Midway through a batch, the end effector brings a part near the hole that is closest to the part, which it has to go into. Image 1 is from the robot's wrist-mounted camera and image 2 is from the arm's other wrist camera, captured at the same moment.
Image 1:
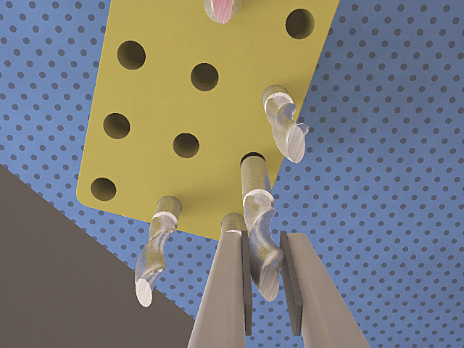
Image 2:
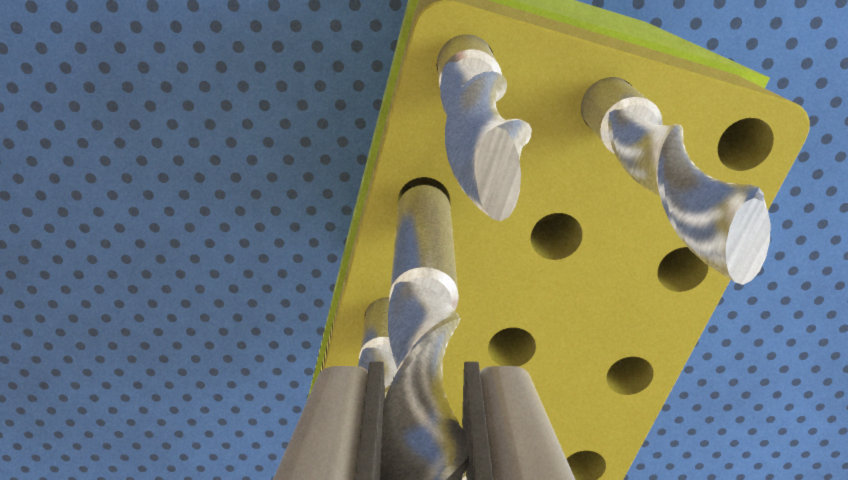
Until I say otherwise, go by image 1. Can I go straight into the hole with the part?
Yes. It's lined up and straight, so slide it straight in.

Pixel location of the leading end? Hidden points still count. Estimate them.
(253, 167)

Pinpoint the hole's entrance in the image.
(253, 164)

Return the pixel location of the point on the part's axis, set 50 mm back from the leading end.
(260, 214)

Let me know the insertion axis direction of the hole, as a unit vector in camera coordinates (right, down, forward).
[0.00, -0.37, 0.93]

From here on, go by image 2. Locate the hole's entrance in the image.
(424, 202)

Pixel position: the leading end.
(424, 207)

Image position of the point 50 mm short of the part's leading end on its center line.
(423, 326)

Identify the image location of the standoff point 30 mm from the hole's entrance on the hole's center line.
(424, 260)

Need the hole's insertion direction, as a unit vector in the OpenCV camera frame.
[0.00, -0.42, 0.91]

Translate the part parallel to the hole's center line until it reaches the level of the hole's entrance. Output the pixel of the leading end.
(424, 202)

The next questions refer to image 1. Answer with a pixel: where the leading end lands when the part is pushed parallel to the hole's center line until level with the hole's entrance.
(253, 164)
